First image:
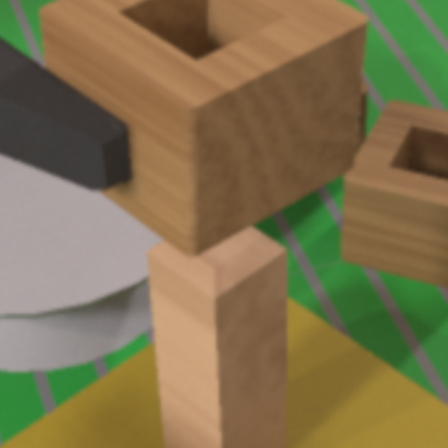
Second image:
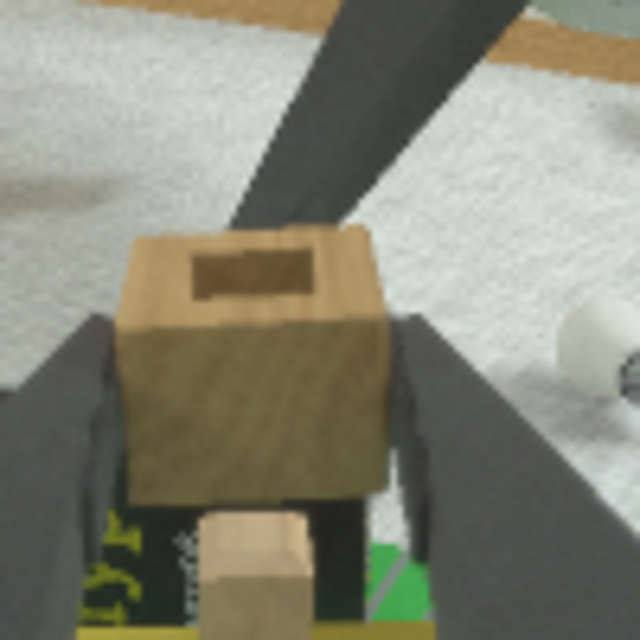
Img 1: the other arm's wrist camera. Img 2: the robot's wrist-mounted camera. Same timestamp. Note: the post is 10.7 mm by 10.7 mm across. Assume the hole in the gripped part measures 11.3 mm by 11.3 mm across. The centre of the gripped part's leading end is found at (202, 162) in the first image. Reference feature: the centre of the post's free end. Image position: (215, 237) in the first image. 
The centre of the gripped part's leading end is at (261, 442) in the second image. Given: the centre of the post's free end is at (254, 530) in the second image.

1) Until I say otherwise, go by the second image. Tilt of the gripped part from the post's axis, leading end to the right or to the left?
Right

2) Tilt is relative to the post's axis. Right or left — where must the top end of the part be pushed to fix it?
It must be pushed to the right.
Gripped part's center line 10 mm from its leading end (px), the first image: (202, 77)
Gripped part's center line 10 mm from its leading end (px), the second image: (255, 344)
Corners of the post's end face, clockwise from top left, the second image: (217, 512), (288, 511), (292, 548), (218, 550)

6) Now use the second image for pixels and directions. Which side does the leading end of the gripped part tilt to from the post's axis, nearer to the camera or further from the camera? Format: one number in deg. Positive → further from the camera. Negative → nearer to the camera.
0
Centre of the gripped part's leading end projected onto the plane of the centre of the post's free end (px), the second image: (261, 534)
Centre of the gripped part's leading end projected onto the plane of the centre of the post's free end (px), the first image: (206, 236)
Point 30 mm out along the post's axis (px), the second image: (253, 236)
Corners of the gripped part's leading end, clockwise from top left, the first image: (48, 156), (212, 76), (358, 167), (190, 262)

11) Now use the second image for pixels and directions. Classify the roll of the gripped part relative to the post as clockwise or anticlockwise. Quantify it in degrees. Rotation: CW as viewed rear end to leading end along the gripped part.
2° clockwise

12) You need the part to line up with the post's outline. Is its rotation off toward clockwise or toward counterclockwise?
It's off toward clockwise.
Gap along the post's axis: 10.1 mm

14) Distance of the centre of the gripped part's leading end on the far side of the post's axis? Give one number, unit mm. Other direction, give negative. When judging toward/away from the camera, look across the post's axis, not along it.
-0.8

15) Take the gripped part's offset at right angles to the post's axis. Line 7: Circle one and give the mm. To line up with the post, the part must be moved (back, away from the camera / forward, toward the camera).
Back, away from the camera, 0.8 mm
